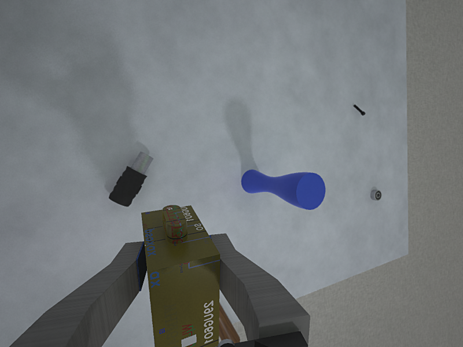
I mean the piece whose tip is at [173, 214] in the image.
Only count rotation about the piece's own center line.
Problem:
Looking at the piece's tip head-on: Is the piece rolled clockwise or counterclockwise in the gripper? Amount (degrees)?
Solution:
13° counterclockwise
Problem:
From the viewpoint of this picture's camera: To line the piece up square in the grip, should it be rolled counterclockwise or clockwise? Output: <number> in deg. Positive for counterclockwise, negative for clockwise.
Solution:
-13
